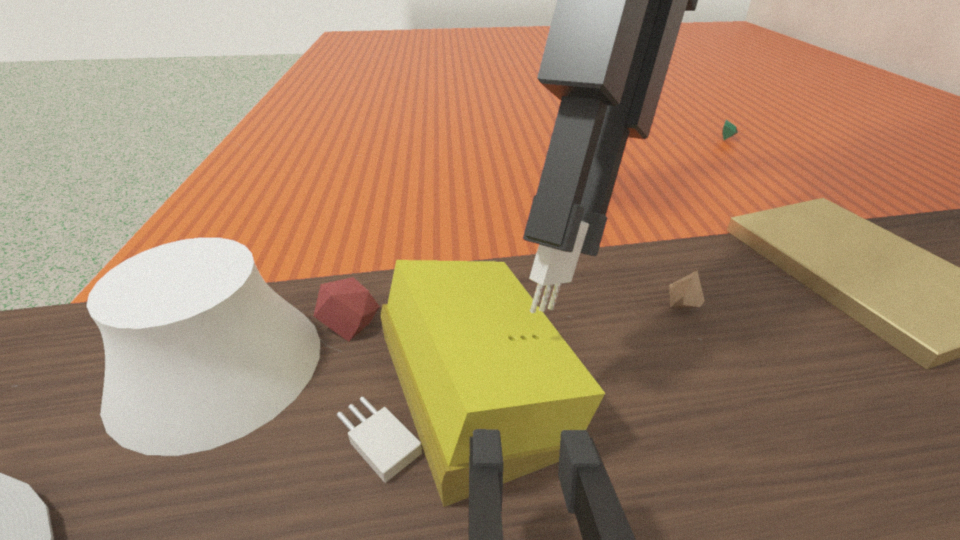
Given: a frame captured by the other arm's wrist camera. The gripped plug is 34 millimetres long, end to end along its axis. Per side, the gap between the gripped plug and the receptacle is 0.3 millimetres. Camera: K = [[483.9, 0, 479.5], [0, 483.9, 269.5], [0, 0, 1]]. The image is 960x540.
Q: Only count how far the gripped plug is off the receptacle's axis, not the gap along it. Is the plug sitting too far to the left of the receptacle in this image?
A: No

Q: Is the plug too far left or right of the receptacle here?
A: right

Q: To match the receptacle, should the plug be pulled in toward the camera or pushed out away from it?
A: Pulled in

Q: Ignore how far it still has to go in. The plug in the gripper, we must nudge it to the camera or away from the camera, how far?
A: To the camera, 4 mm.

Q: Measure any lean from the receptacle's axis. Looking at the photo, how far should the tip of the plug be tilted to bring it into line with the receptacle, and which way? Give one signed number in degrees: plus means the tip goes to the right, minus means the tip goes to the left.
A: -5°

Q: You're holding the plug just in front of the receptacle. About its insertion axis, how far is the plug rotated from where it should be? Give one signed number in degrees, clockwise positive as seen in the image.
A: -17°

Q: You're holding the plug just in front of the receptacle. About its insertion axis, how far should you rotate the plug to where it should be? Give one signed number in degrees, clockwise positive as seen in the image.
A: +17°

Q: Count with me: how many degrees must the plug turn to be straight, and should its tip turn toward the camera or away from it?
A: 11 degrees, away from the camera.

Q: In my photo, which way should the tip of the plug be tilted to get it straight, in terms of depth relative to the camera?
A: Away from the camera

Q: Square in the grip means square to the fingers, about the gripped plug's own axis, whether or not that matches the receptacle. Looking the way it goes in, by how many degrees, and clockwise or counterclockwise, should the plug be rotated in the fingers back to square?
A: It should be rotated 12° counterclockwise back to square.
